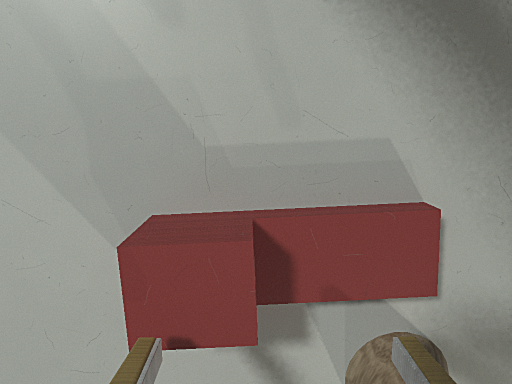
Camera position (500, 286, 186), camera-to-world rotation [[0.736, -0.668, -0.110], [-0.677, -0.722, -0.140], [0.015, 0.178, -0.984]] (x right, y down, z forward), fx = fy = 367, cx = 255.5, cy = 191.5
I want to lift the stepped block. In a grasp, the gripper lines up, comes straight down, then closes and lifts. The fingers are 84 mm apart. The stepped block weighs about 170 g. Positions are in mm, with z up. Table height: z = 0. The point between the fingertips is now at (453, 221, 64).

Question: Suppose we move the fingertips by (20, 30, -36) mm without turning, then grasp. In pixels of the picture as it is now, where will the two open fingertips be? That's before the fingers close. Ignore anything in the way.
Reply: (164, 226) and (353, 227)

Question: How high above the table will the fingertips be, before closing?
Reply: 28 mm

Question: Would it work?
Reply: No.

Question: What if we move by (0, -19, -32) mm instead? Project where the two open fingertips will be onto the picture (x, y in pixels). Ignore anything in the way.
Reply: (207, 334) and (390, 333)

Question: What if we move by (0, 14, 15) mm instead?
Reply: (118, 348) and (382, 347)

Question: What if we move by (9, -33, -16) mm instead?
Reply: (243, 365) and (443, 364)
